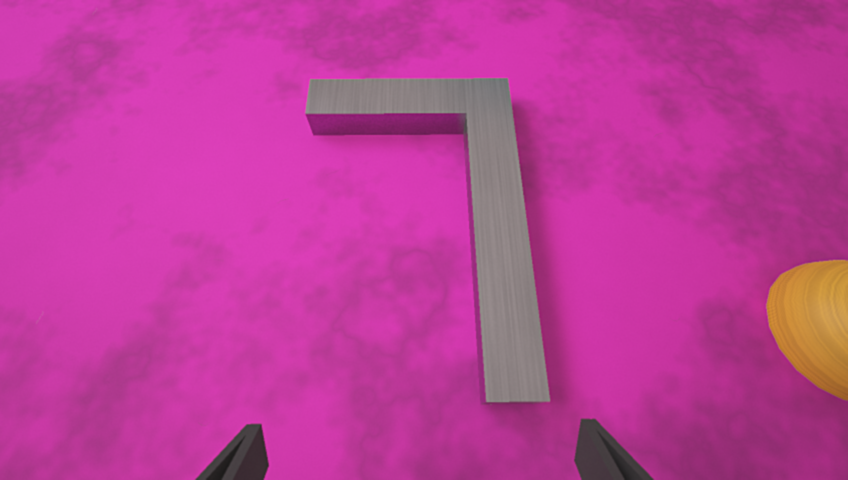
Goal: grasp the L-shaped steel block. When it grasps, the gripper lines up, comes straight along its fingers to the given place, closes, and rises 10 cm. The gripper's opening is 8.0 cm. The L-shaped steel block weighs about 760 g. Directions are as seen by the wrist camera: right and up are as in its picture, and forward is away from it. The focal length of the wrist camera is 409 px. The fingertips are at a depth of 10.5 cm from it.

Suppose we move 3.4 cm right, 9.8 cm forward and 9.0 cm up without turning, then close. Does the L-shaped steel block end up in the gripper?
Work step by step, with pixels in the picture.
Open fingertips: [410, 164] and [571, 163]
Their height above the table: 1.0 cm
Way in: clear.
The fingers overlap it by 1.7 cm from their tips.
Width at the pads: 2.3 cm
Once gripped, the pads press on it head-on.
Weight: about 760 g
Center of mass: [456, 178]
The pads can hold that.
Answer: Yes
